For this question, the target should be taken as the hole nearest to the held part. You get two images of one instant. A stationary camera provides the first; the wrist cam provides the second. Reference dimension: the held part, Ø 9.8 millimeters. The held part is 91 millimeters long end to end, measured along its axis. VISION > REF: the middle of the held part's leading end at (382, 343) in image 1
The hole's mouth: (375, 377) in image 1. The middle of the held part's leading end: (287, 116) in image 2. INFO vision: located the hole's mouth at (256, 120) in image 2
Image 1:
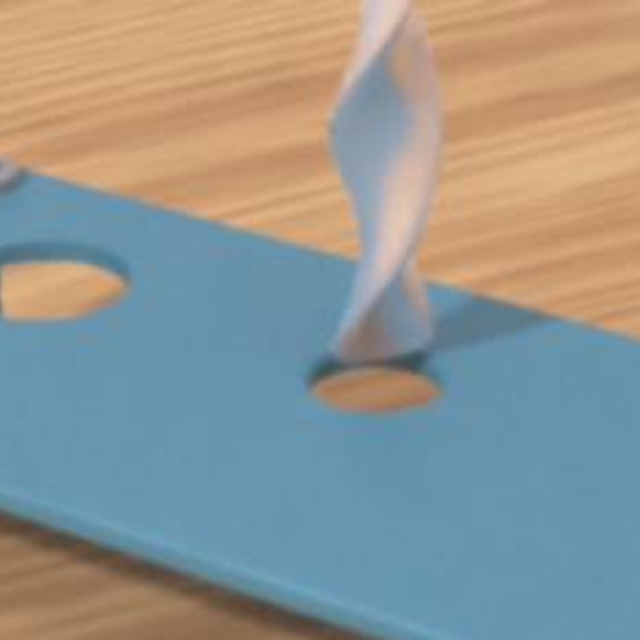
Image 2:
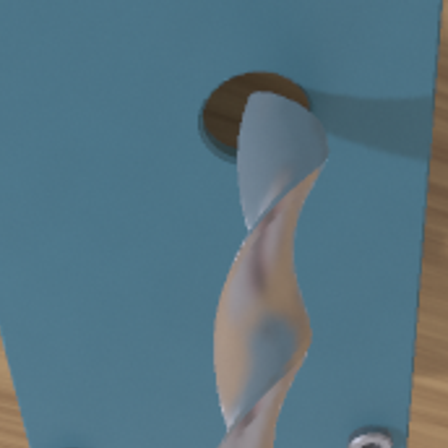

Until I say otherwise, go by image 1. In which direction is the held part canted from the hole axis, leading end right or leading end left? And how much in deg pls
right, 0.4°

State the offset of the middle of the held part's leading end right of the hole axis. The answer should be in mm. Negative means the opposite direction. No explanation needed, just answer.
0.5

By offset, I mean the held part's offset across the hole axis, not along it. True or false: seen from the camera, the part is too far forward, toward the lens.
False

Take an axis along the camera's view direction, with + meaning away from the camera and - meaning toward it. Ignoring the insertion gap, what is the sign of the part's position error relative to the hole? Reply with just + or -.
+

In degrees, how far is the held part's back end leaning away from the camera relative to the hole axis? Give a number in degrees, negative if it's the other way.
-9.8

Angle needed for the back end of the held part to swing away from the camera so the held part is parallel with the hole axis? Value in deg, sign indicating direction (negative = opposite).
9.8
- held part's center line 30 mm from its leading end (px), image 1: (386, 50)
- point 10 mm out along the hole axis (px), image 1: (377, 274)
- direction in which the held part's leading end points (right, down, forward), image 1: [0.07, 0.72, 0.69]
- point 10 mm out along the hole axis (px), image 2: (261, 183)
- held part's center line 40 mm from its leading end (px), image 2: (253, 423)
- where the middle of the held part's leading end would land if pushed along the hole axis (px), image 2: (286, 106)
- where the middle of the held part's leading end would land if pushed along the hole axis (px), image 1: (382, 359)

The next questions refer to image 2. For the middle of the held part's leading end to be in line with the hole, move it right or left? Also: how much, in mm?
left, 3.4 mm
